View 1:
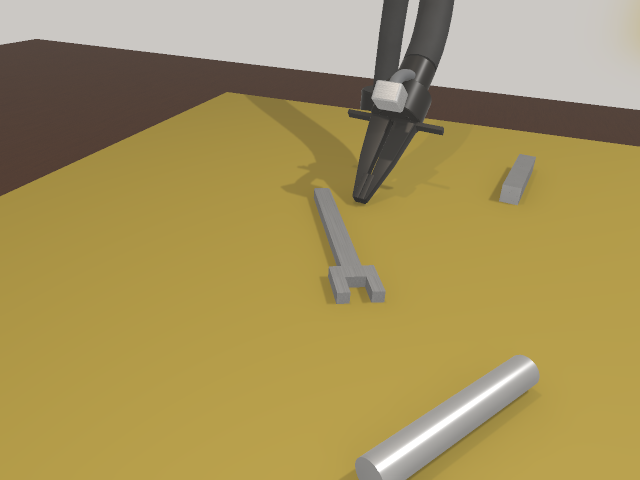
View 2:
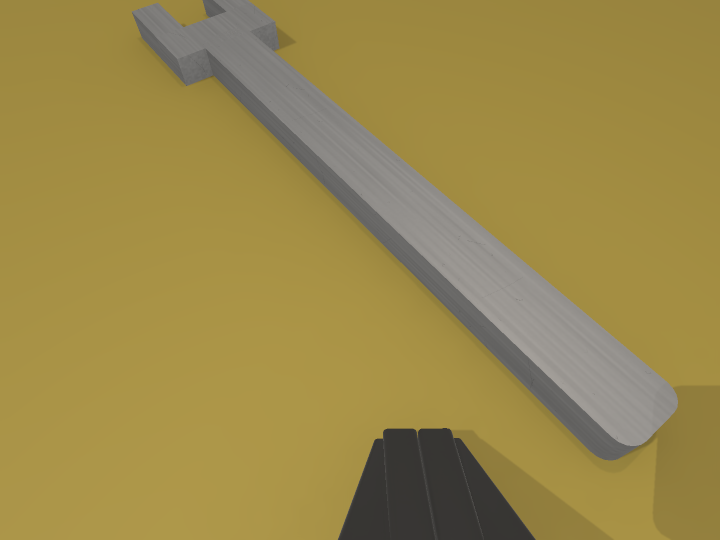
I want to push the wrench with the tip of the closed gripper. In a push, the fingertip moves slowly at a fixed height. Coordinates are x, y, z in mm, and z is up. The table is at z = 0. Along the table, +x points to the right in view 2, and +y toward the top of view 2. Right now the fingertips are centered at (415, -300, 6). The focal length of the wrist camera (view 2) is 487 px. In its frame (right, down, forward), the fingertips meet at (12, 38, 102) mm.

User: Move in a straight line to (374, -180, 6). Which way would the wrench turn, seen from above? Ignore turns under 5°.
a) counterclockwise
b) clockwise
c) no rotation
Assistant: c
